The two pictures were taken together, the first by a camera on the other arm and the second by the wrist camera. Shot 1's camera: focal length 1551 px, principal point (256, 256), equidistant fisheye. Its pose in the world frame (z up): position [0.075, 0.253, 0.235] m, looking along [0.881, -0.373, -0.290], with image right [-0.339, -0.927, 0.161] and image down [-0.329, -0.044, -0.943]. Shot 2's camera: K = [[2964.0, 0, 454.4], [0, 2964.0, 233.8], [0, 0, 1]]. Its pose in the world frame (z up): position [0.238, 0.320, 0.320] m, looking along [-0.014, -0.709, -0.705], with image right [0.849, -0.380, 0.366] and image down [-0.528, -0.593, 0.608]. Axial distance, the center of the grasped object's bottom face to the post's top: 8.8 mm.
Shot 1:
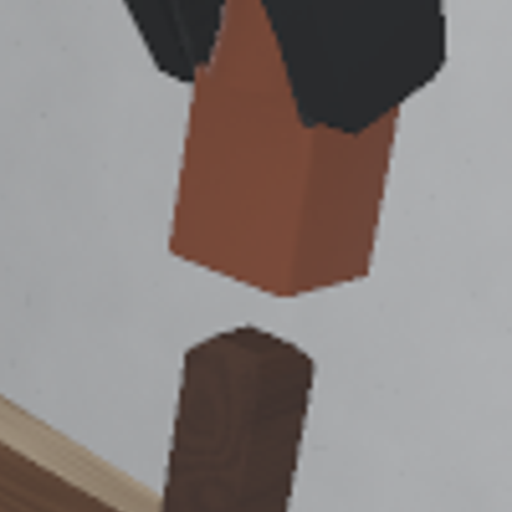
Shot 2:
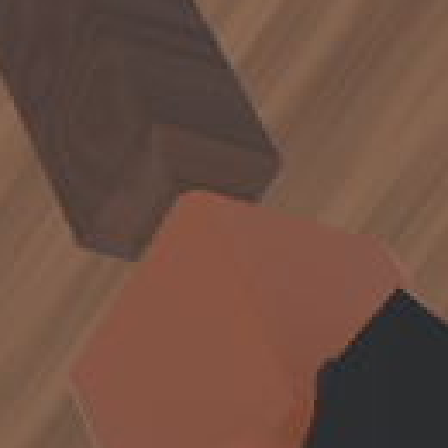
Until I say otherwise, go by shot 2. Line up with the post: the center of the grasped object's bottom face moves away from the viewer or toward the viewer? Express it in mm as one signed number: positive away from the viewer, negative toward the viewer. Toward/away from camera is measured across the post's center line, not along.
0.0
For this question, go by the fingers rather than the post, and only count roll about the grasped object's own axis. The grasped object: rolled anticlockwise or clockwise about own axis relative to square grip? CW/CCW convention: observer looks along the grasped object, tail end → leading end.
Anticlockwise
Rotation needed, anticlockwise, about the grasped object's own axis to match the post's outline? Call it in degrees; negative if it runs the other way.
0.0
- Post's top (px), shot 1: (254, 339)
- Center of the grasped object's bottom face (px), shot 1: (268, 264)
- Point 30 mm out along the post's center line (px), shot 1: (301, 71)
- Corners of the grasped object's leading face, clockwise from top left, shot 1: (163, 252), (255, 232), (372, 276), (283, 300)
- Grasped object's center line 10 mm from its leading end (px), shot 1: (284, 174)
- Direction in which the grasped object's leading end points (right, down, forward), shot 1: [-0.16, 0.94, 0.29]
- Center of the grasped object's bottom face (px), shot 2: (228, 311)
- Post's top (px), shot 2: (191, 223)
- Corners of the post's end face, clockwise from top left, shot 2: (174, 174), (254, 197), (207, 271), (127, 250)
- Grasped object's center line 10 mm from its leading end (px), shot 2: (280, 415)
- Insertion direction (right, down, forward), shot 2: [-0.37, -0.61, 0.70]
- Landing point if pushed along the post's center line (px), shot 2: (186, 226)
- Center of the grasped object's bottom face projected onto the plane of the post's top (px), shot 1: (255, 341)
